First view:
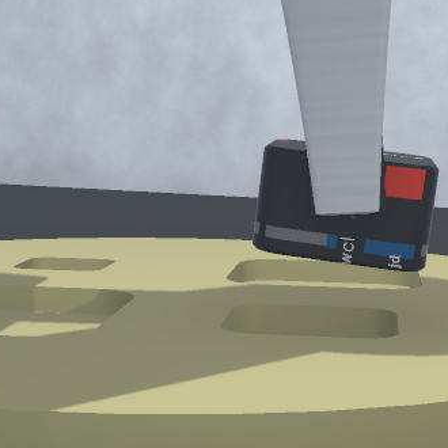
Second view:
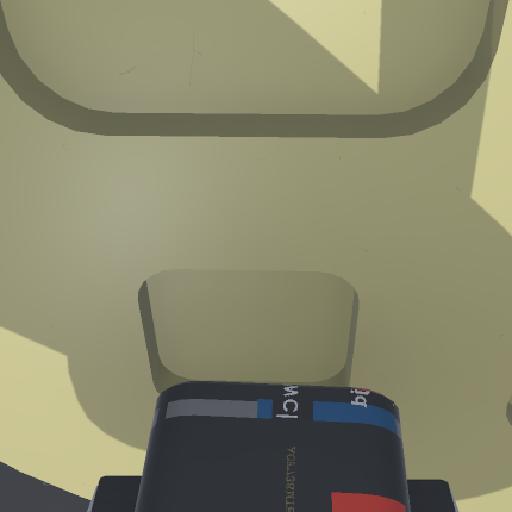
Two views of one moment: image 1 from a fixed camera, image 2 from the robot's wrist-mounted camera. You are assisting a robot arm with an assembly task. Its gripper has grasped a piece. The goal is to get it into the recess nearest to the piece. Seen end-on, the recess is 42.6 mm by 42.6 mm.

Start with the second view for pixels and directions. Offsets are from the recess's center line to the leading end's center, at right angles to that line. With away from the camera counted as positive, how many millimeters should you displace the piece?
-6.0 mm
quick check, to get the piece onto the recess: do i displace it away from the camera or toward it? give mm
toward the camera, 6.0 mm
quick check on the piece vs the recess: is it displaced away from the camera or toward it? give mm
away from the camera, 6.0 mm
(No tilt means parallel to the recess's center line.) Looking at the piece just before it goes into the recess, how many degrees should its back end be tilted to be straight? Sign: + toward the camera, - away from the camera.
+6°
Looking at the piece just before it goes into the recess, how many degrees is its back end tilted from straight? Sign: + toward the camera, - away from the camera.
-6°
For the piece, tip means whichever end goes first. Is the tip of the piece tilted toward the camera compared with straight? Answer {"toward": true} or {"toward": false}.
{"toward": true}
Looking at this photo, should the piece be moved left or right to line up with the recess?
It should be moved left.
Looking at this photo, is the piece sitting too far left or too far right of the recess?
It's sitting too far right.
